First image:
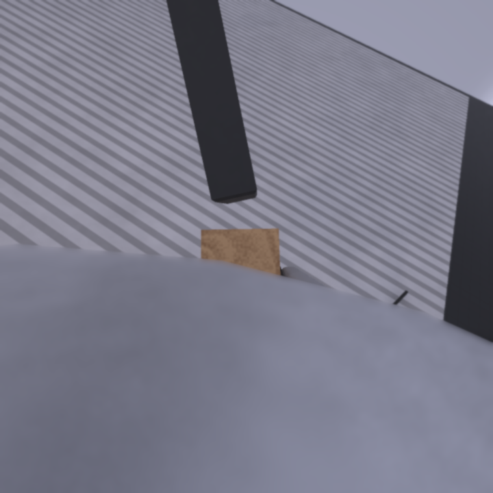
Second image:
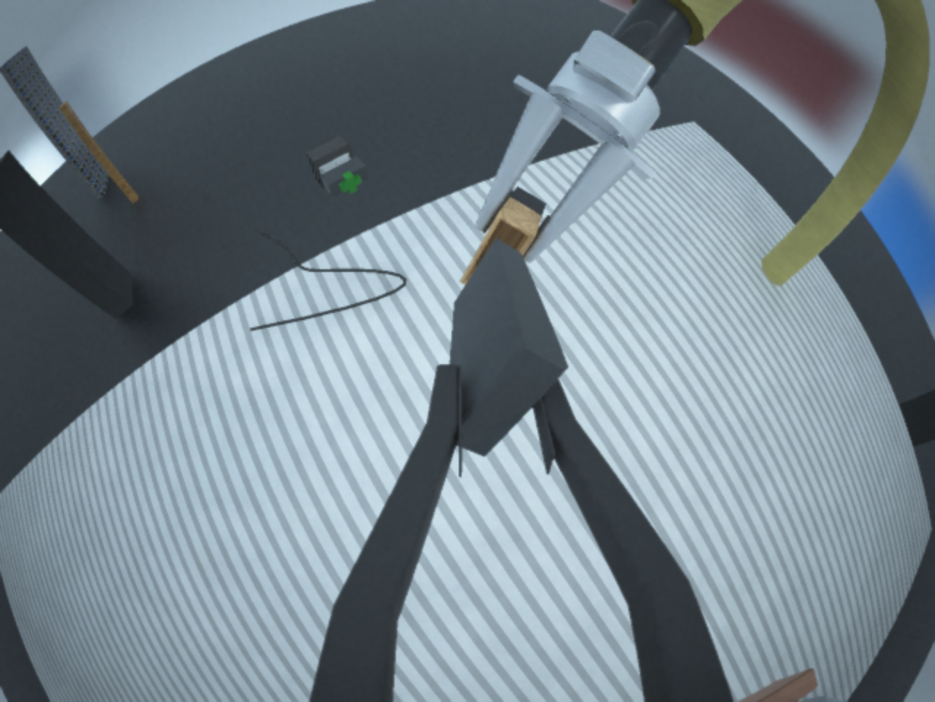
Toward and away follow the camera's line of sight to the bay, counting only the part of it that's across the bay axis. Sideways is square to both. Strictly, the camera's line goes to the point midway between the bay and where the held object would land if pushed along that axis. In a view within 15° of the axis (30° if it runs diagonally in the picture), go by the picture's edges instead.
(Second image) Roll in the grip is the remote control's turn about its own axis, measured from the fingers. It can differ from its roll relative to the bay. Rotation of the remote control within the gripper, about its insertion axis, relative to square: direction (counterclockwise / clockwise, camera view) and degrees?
clockwise, 30°

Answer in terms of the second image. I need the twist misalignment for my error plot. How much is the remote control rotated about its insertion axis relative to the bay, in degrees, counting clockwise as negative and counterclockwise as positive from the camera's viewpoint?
-4°

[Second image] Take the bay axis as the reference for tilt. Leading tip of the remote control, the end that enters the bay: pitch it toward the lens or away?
Toward the lens

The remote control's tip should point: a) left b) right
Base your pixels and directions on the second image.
b

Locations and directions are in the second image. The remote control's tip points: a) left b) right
a

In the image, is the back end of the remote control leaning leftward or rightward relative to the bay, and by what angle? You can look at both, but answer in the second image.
Rightward, 12°

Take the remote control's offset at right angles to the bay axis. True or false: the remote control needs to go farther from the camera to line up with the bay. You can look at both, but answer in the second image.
False

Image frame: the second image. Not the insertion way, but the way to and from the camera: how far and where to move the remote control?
3.0 mm closer to the camera
